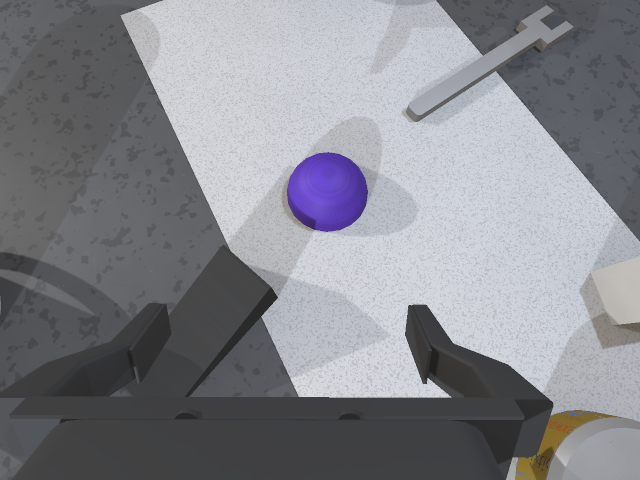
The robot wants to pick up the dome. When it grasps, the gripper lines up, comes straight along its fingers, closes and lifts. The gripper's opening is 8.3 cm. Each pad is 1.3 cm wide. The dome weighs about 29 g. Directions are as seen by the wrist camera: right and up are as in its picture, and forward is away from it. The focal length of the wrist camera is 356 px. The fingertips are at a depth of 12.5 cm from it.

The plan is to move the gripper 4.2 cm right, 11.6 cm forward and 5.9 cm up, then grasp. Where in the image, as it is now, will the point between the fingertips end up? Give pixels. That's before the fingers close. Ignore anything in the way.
[366, 193]

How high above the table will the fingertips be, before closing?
1.0 cm

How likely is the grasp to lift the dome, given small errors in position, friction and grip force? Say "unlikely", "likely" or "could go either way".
unlikely

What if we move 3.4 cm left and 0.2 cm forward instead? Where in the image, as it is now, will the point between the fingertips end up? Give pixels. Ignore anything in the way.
[194, 318]

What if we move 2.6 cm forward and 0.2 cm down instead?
[293, 311]

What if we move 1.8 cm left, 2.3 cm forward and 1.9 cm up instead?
[249, 262]

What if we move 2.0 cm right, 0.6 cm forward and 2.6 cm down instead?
[343, 387]

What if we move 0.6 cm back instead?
[286, 323]

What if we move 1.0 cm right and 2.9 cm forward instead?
[318, 304]

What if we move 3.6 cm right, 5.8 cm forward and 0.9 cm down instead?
[369, 312]
